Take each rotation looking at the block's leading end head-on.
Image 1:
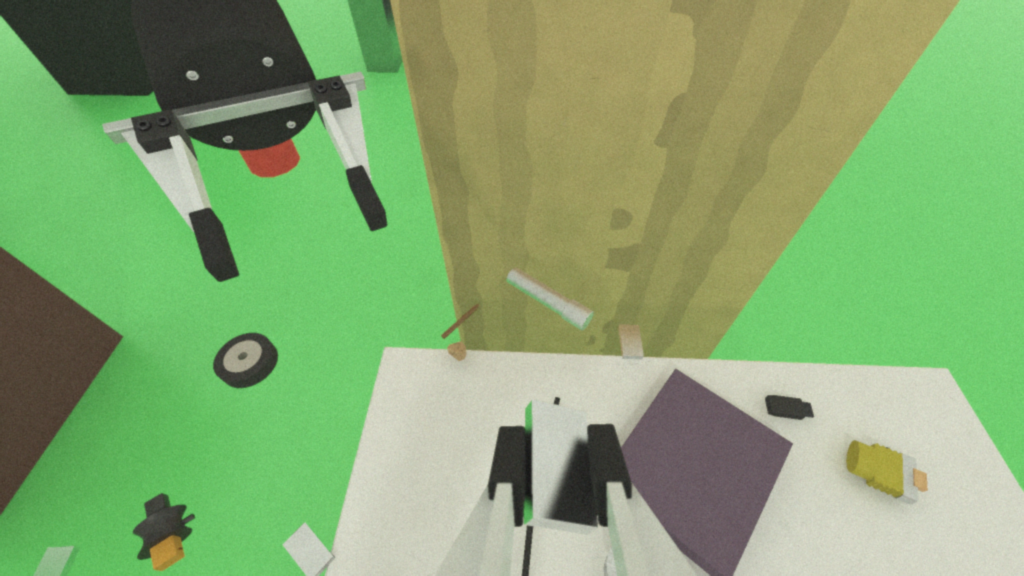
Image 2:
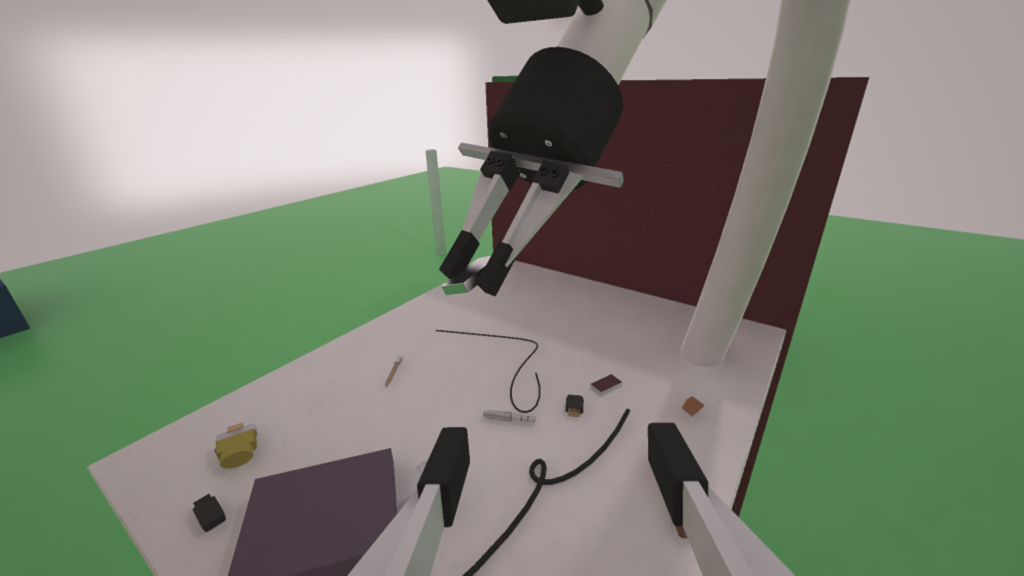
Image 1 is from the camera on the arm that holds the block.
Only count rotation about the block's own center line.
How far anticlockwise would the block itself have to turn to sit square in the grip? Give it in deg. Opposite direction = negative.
-26
